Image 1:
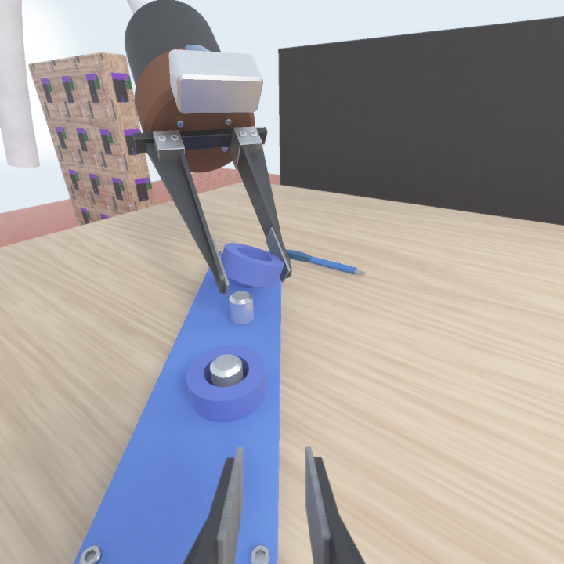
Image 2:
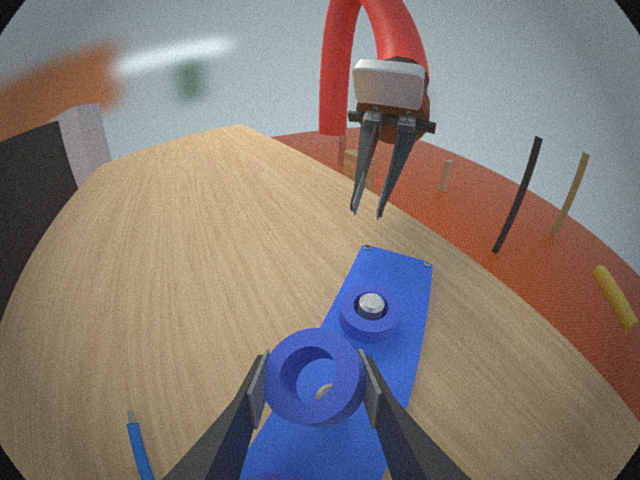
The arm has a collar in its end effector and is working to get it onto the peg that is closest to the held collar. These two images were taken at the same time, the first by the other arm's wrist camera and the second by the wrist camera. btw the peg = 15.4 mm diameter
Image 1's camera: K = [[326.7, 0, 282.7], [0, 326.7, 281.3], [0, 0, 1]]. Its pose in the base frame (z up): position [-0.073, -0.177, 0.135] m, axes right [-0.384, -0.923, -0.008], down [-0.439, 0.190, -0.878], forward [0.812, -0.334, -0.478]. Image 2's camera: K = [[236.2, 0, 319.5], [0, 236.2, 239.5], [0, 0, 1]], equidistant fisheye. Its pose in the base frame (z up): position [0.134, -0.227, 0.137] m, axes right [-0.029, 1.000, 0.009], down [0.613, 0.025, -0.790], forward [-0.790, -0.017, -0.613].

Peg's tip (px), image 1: (240, 295)
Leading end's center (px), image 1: (248, 275)
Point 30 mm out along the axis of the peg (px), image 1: (237, 253)
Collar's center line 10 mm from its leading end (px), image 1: (253, 260)
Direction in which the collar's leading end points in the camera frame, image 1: [-0.32, 0.90, 0.28]
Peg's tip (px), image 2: (332, 397)
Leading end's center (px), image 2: (321, 382)
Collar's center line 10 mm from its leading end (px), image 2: (311, 376)
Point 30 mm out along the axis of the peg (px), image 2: (336, 377)
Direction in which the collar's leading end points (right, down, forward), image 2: [0.36, 0.72, 0.60]
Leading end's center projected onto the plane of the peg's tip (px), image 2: (320, 392)
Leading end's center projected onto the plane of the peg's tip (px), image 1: (249, 295)
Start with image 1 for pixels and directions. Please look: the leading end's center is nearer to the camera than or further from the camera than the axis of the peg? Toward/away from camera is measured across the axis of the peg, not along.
Nearer
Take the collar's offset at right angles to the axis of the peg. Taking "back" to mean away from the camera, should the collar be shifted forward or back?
back
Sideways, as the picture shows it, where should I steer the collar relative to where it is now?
Further left
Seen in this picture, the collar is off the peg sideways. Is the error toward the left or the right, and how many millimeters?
Toward the right, 6 mm
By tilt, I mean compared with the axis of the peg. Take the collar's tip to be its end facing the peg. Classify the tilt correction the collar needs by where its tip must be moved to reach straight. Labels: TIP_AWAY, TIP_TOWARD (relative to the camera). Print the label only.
TIP_AWAY
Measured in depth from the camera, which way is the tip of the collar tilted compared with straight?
Toward the camera
